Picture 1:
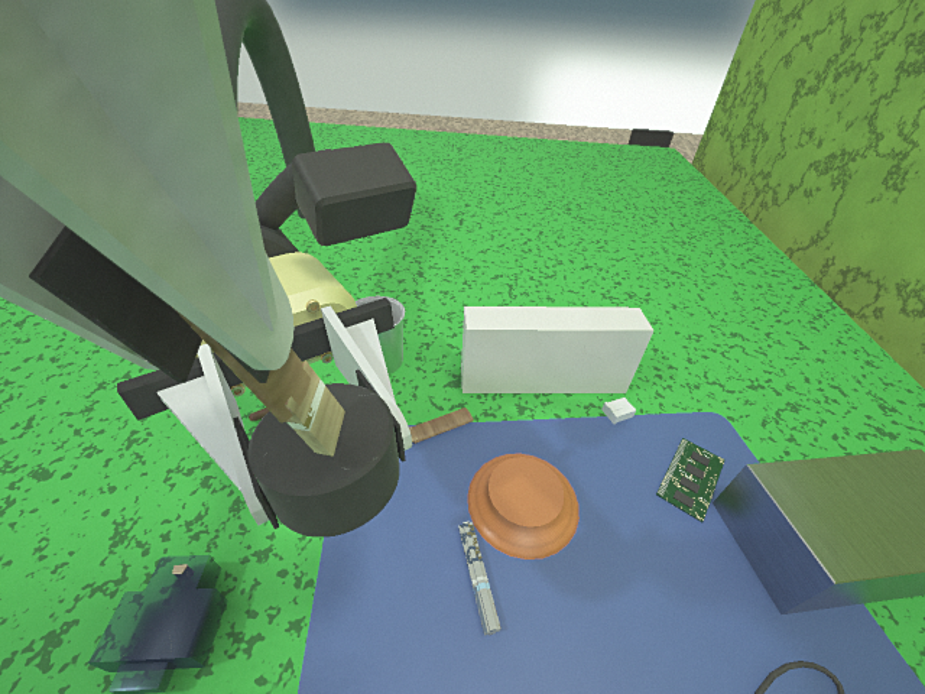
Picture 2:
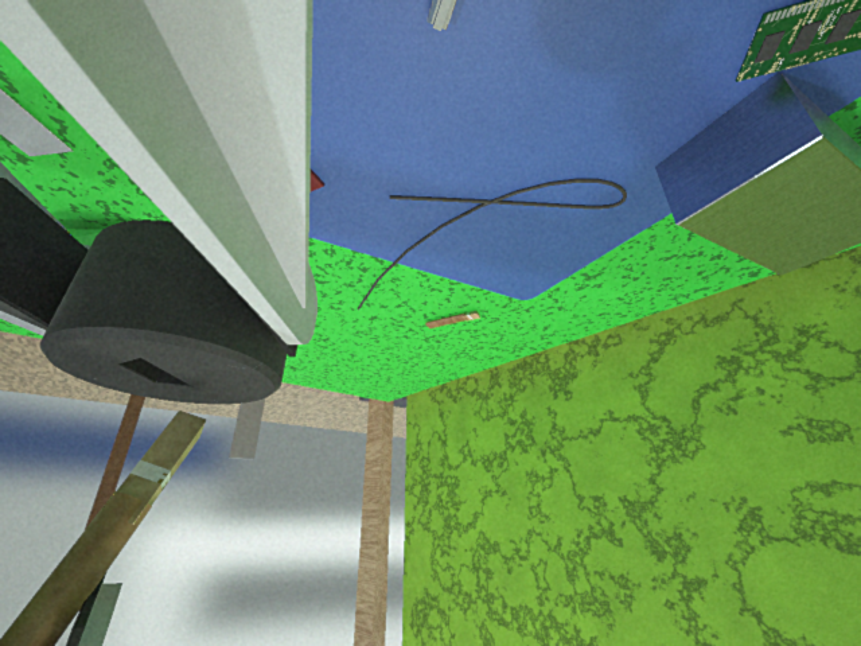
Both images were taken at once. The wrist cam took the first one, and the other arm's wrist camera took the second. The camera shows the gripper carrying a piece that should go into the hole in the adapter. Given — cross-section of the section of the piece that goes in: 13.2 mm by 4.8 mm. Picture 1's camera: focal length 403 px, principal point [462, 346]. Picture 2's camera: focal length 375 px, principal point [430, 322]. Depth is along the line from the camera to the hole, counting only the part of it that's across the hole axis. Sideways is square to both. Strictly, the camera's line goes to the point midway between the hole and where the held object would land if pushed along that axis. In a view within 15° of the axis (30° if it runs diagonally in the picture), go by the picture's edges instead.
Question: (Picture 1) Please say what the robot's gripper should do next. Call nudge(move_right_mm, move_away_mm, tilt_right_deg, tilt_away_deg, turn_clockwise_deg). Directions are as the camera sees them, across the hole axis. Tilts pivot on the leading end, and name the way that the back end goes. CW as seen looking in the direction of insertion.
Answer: nudge(-3.2, 9.8, 17, -10, -32)
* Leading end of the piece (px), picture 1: [330, 435]
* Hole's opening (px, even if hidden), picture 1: [311, 426]
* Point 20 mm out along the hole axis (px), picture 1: [291, 366]
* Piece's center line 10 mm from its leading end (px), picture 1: [305, 406]
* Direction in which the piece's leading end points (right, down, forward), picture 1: [0.33, 0.74, 0.59]
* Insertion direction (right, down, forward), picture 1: [-0.01, 0.77, 0.63]
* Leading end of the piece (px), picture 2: [191, 421]
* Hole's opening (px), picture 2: [153, 374]
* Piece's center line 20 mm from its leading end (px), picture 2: [102, 541]
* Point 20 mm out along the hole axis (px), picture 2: [105, 508]
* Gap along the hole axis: 5.5 mm
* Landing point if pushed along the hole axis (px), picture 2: [200, 392]
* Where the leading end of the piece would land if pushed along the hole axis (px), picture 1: [334, 450]
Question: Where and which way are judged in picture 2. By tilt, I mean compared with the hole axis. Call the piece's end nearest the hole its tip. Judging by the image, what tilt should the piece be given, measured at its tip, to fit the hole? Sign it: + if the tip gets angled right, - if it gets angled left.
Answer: -20°
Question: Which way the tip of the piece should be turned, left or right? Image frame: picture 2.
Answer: It should be turned to the left.
